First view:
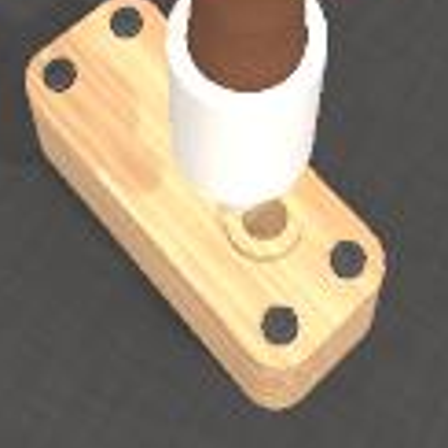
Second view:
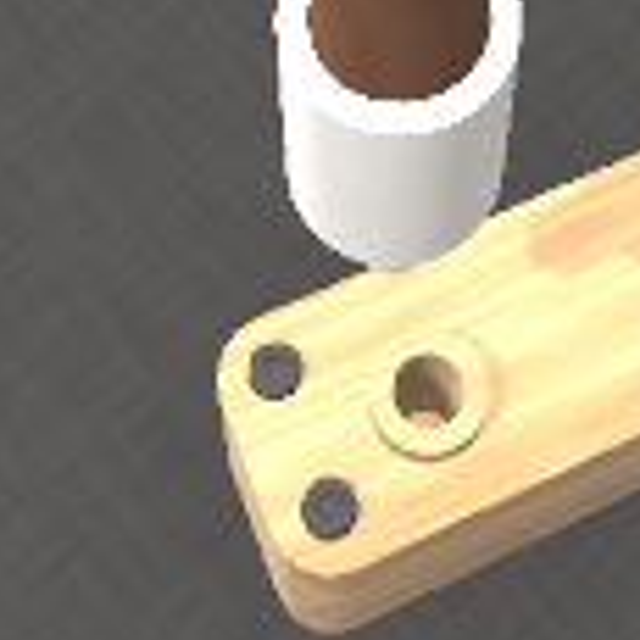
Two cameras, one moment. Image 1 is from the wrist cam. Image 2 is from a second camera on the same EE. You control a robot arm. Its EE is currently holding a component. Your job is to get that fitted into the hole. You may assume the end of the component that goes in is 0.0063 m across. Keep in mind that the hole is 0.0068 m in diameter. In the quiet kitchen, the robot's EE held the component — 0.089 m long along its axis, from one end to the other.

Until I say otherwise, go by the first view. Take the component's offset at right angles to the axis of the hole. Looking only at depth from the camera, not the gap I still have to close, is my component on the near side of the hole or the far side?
It's on the near side.
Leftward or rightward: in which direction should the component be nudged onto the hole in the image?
Rightward
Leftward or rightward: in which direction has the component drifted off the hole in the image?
Leftward
